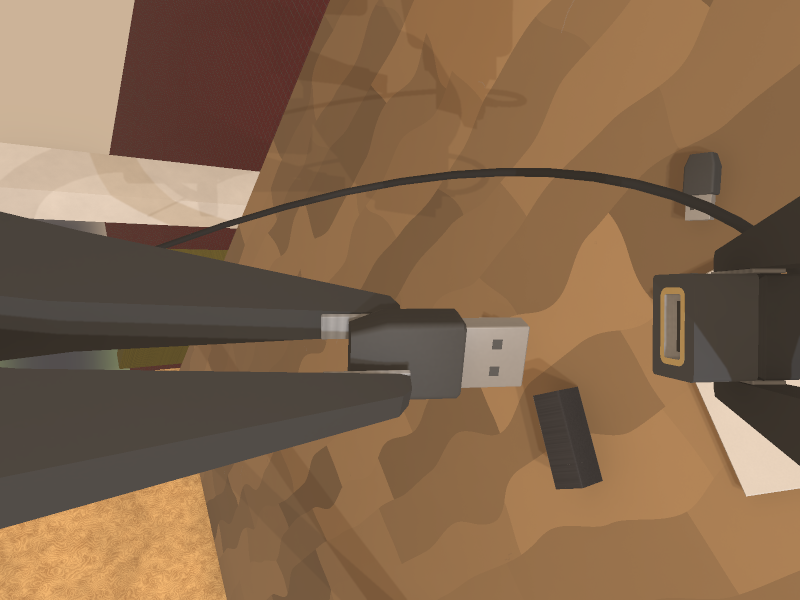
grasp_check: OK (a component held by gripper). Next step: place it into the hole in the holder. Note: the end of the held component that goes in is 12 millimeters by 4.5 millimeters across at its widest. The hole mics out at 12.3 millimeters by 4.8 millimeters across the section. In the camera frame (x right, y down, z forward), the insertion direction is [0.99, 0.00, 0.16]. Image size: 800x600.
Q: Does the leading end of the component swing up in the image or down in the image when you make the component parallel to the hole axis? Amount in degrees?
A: 0 deg
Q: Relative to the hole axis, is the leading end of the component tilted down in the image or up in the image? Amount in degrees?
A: 0 deg
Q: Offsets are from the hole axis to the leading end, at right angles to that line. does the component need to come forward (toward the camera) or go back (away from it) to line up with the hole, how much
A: forward, 0.9 mm
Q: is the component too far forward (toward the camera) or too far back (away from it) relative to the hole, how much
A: too far back, 0.9 mm
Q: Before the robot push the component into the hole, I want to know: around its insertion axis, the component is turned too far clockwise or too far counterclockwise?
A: Too far clockwise
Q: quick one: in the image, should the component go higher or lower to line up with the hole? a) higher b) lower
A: a
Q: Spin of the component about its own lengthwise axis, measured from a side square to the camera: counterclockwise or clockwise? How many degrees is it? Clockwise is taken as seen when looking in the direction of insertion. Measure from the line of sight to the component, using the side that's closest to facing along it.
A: 26 deg clockwise
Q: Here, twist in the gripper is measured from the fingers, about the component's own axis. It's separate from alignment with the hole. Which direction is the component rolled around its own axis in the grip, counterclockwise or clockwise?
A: Counterclockwise
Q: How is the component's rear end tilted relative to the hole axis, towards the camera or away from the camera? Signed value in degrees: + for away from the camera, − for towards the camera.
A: 0
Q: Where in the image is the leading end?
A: [521, 351]
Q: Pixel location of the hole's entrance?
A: [672, 326]
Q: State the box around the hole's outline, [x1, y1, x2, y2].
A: [664, 293, 680, 360]
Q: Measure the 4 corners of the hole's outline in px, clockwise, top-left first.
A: [664, 293], [680, 293], [680, 360], [664, 357]
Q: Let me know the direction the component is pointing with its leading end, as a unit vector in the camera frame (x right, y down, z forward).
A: [0.99, 0.00, 0.16]
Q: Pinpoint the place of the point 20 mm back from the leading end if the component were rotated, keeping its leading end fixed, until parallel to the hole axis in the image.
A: [414, 353]
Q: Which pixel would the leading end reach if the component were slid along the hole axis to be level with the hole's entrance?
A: [670, 349]
